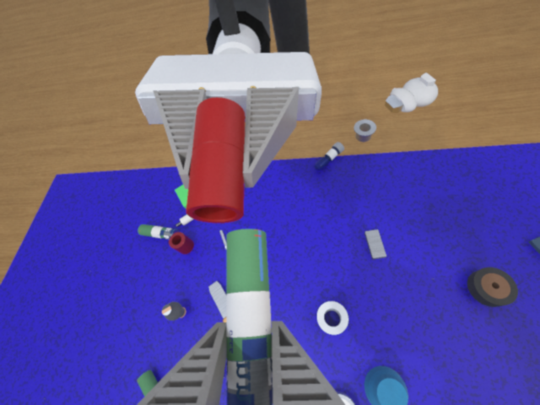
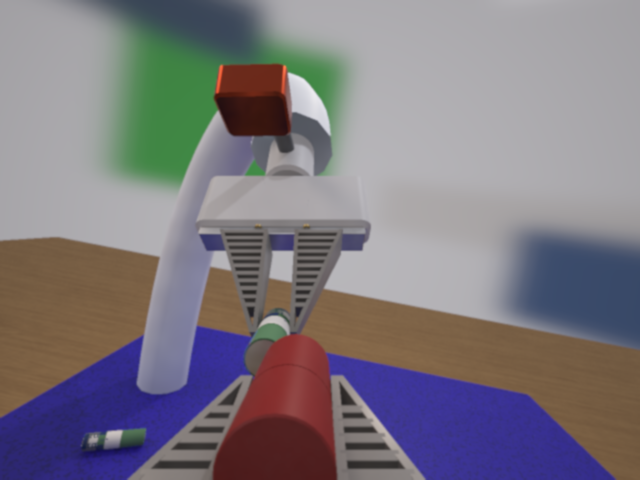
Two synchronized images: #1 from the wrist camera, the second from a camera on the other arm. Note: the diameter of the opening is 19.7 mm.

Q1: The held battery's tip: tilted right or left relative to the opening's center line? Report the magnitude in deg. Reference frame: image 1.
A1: 2.2° left
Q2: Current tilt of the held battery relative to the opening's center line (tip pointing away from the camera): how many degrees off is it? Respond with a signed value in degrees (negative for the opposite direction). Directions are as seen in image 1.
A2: +0.5
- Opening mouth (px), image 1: x=215, y=214
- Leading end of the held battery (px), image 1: x=246, y=234
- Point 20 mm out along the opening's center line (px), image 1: x=212, y=256
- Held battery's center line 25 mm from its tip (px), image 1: x=248, y=290
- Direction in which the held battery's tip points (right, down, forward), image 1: [-0.06, -0.92, 0.38]
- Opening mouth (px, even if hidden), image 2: x=296, y=367
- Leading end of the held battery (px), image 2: x=263, y=358
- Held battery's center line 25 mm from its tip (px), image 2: x=270, y=340
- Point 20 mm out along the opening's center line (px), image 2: x=299, y=350
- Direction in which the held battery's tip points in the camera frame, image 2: [0.04, -0.01, -1.00]
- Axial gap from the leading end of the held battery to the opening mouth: 9.7 mm
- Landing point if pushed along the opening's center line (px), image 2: x=259, y=367
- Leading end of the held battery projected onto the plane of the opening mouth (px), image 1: x=246, y=214
